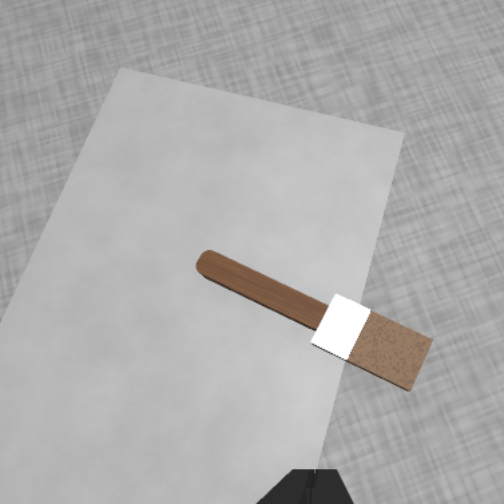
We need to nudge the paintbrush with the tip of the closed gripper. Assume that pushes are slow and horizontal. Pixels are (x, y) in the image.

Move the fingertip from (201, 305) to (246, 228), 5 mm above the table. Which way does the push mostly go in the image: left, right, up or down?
up

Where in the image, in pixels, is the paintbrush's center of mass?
(324, 319)

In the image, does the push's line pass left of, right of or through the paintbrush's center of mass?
Left of it

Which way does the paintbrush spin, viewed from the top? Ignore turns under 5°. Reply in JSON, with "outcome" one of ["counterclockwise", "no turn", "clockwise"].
{"outcome": "clockwise"}
